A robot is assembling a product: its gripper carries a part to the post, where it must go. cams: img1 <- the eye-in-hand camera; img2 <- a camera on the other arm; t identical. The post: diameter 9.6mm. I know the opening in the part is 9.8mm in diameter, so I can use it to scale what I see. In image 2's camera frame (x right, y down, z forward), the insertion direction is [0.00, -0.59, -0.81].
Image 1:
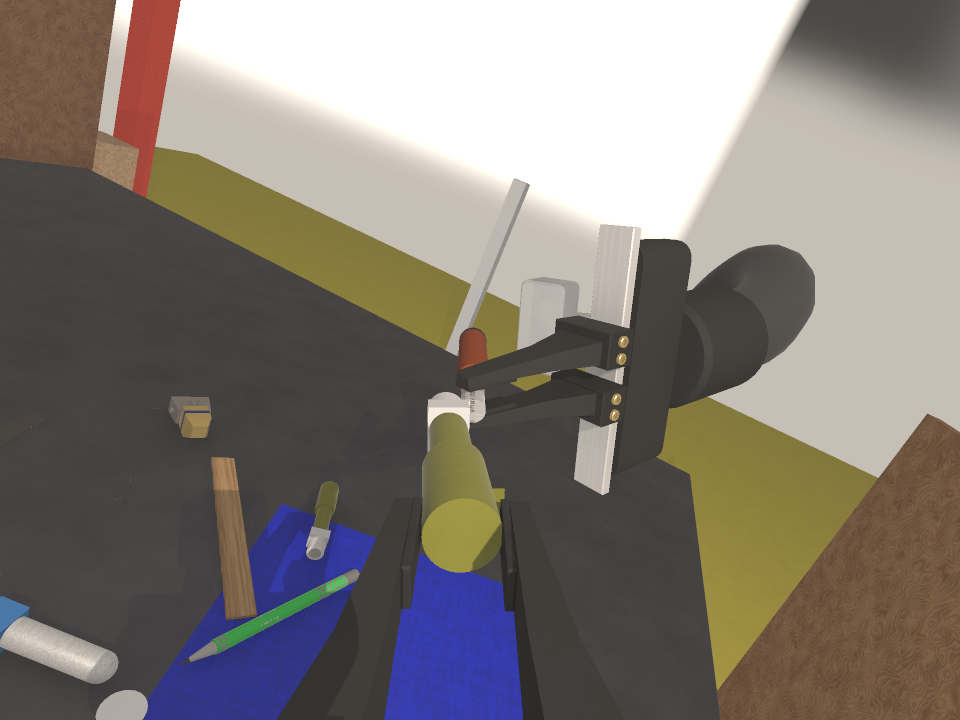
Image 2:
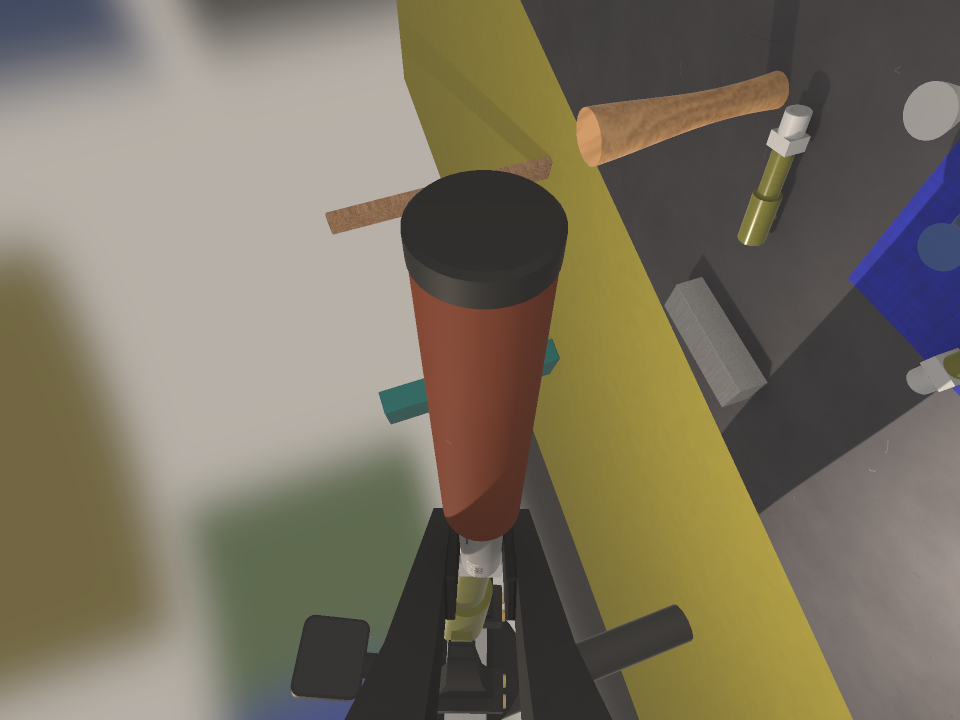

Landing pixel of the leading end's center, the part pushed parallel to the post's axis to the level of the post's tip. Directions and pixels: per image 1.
(445, 408)
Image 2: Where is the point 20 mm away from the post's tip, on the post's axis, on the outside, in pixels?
(480, 579)
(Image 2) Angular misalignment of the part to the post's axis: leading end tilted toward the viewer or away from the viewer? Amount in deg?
5 degrees away
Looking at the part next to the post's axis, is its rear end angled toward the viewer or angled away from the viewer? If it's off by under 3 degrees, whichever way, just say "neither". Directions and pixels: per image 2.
Toward
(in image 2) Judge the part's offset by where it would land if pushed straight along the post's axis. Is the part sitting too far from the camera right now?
Yes
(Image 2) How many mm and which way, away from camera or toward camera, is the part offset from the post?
10.2 mm away from the camera.
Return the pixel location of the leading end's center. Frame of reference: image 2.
(478, 518)
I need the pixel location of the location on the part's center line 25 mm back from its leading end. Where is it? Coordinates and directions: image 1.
(448, 433)
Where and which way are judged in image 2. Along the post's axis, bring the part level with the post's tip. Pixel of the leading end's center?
(478, 516)
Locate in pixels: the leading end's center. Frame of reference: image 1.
(445, 409)
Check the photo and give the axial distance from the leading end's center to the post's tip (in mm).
1.3
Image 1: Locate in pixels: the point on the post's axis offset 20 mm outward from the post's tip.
(473, 433)
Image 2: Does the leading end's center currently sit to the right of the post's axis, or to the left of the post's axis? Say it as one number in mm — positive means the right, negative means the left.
-0.5
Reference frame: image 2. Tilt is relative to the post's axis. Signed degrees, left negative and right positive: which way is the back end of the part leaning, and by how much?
-5°
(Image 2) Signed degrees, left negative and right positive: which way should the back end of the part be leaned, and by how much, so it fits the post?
+5°
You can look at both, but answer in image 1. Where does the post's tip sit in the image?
(473, 411)
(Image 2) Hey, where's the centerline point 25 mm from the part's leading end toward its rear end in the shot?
(472, 555)
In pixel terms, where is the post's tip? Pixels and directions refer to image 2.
(480, 557)
